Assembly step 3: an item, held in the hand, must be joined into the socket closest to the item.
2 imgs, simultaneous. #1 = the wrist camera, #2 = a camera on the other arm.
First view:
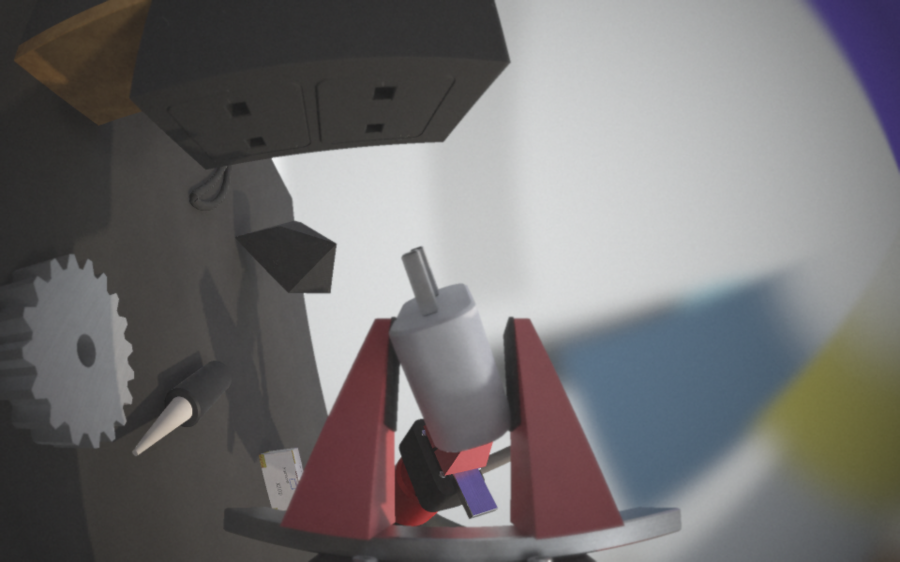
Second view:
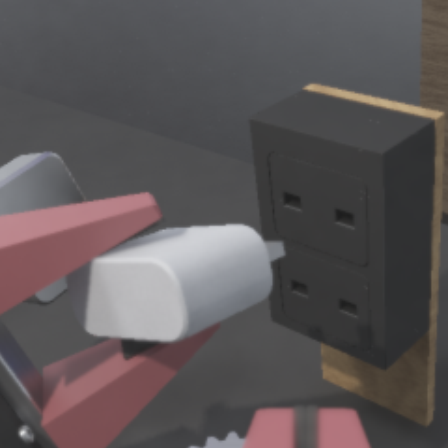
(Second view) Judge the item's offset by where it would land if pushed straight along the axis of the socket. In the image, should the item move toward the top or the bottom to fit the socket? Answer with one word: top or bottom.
bottom
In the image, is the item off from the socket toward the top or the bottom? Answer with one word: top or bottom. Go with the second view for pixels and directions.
top
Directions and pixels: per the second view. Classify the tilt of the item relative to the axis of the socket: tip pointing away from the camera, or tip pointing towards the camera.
Away
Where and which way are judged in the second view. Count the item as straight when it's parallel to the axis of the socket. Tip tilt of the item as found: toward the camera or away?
As found, the tip is tilted 9.2° away from the camera.
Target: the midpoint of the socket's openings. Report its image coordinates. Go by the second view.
[317, 209]
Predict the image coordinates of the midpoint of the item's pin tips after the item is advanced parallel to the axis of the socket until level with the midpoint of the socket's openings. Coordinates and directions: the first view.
[396, 118]
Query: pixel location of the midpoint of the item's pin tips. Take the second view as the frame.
[248, 248]
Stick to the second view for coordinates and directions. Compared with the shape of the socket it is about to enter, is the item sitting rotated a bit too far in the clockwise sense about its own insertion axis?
No
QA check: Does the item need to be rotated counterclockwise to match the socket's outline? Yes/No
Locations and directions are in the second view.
No
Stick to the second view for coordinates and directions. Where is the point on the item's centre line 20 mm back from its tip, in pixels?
[201, 268]
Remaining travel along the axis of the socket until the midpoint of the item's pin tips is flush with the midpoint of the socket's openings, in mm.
37.9 mm
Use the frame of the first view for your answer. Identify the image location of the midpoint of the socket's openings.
[378, 113]
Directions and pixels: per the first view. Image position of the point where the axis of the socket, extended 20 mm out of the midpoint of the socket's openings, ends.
[386, 182]
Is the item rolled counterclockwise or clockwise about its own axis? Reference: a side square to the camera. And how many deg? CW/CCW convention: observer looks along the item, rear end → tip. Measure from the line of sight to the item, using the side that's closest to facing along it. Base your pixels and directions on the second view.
15.0 degrees clockwise
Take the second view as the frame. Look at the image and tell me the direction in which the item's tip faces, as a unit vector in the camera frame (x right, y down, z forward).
[0.60, -0.33, 0.73]
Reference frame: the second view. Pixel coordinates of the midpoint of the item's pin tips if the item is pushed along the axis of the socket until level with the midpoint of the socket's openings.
[326, 197]
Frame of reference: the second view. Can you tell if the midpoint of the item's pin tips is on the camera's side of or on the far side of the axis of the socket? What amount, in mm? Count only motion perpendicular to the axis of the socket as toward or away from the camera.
6.6 mm to the camera's side
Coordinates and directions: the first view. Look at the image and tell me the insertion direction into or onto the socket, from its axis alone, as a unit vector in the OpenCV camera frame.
[-0.14, -0.99, -0.03]
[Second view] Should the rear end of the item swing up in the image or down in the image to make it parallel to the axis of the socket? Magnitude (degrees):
7.6 degrees down
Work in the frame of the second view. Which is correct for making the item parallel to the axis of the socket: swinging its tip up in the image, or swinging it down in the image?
Up
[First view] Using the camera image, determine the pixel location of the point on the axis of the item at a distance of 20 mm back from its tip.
[437, 318]
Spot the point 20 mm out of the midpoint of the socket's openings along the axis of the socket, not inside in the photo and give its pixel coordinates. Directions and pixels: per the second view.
[278, 235]
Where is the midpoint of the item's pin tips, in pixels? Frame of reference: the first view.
[413, 249]
